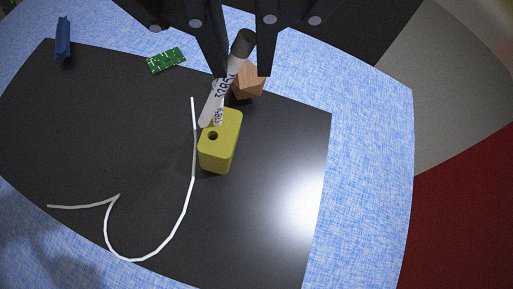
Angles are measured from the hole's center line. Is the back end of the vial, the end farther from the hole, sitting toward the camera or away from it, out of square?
Toward the camera
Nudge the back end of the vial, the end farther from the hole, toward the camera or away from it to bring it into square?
Away from it
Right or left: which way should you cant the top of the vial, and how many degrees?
Left, 15 degrees
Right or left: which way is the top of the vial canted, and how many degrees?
Right, 15 degrees
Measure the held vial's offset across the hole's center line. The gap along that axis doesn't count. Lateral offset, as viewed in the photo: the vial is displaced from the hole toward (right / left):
Left
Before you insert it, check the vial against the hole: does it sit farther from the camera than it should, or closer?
Closer
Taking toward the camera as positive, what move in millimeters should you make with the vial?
-2 mm
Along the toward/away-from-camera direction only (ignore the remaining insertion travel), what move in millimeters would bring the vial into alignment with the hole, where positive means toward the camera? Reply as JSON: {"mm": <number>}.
{"mm": -2}
